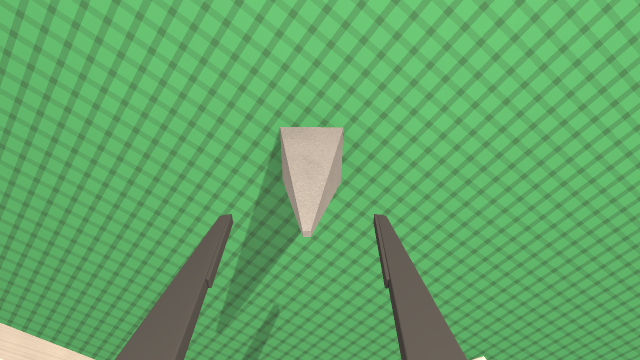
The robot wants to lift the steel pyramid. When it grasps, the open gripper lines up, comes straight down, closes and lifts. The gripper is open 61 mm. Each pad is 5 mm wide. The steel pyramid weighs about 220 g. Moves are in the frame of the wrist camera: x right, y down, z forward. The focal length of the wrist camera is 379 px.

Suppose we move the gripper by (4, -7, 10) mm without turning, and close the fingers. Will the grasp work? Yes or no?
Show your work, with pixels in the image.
Open fingertips: (246, 200) and (379, 200)
Their height above the table: 44 mm
Way in: clear.
The fingers overlap it by 24 mm from their tips.
Width at the pads: 13 mm
Once gripped, the pads press on it about 15° from head-on.
Weight: about 220 g
Center of mass: (310, 172), 1 mm horizontally from the middle of where it's gripped
The pads can hold that.
Answer: Yes
